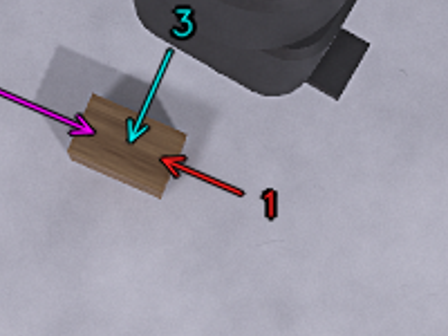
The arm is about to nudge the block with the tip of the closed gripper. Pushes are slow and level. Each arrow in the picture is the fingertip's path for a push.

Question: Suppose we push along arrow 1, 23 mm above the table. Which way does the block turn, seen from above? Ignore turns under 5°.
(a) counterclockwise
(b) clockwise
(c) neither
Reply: c
